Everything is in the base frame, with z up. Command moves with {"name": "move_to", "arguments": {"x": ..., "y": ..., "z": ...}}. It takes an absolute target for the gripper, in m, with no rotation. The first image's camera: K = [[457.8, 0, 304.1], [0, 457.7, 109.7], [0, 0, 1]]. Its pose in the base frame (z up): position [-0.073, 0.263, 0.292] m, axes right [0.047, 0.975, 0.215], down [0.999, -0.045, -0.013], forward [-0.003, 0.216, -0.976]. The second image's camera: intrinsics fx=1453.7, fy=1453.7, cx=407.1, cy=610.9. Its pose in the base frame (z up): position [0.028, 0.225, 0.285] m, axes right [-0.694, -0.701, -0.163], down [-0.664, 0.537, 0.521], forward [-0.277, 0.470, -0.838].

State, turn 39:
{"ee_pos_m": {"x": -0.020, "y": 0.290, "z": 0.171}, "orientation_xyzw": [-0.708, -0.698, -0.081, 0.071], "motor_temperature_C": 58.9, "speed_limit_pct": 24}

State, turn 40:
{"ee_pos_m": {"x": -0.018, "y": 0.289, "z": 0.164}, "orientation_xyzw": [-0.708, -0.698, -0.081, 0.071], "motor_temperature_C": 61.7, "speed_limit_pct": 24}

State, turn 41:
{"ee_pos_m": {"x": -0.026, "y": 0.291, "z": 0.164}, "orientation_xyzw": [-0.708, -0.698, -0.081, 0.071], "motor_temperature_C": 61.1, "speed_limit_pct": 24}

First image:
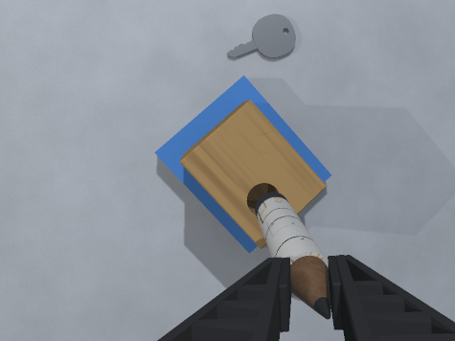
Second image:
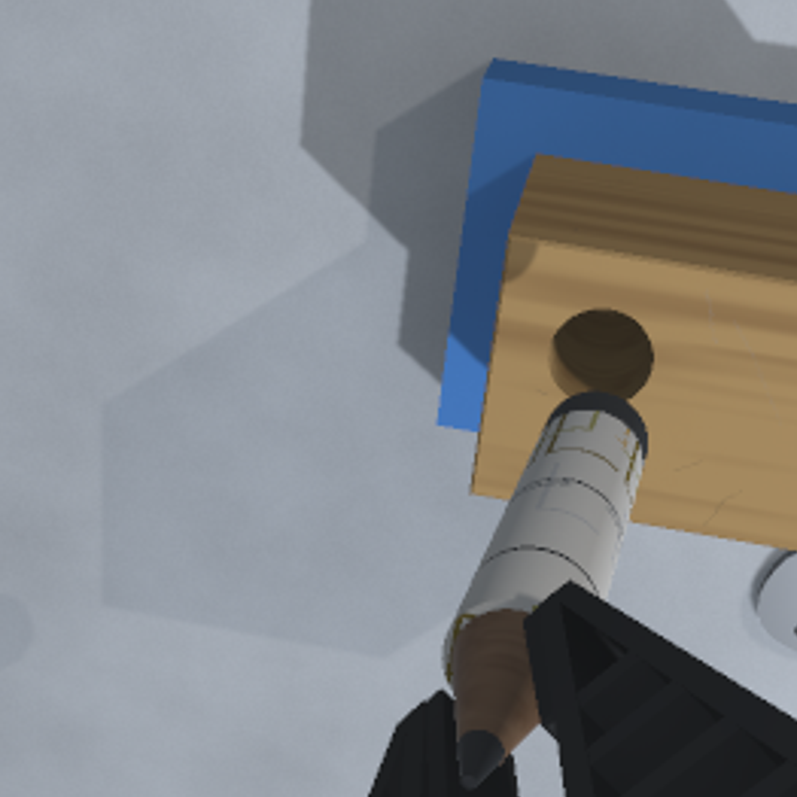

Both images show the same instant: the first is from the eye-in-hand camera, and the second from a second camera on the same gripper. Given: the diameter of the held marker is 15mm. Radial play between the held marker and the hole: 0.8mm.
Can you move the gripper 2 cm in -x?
{"name": "move_to", "arguments": {"x": -0.046, "y": 0.291, "z": 0.164}}
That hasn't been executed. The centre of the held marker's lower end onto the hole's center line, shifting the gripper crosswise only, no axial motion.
{"name": "move_to", "arguments": {"x": -0.025, "y": 0.291, "z": 0.164}}
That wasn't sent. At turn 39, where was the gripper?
{"x": -0.020, "y": 0.290, "z": 0.171}
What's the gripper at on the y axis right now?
0.291 m
